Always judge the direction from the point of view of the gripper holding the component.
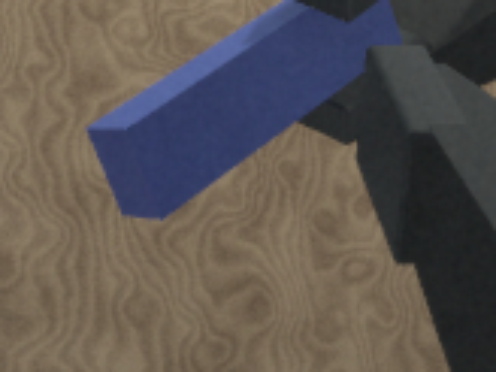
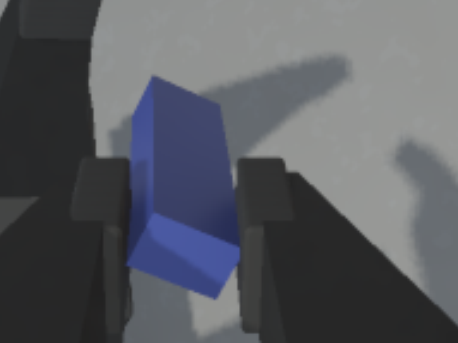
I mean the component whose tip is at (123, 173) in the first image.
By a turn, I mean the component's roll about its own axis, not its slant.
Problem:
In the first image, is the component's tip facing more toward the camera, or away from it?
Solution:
toward
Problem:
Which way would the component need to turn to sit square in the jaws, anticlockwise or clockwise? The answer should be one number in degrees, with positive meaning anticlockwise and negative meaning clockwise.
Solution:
26
